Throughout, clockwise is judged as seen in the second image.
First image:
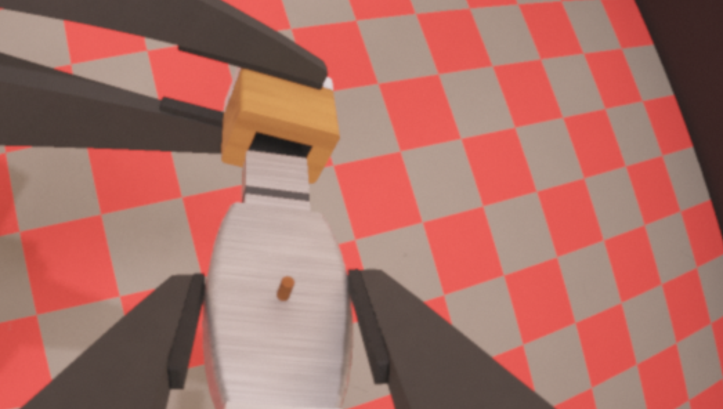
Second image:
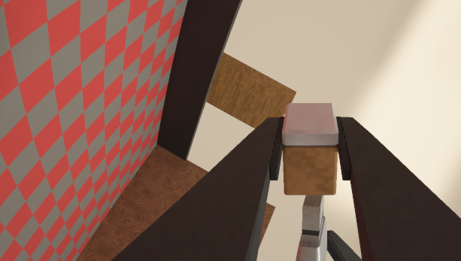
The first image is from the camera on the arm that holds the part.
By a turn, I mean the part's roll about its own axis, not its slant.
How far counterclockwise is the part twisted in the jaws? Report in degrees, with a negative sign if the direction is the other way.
12
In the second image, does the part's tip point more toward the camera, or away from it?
toward
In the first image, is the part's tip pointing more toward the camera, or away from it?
away
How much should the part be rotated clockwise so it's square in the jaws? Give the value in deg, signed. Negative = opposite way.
12
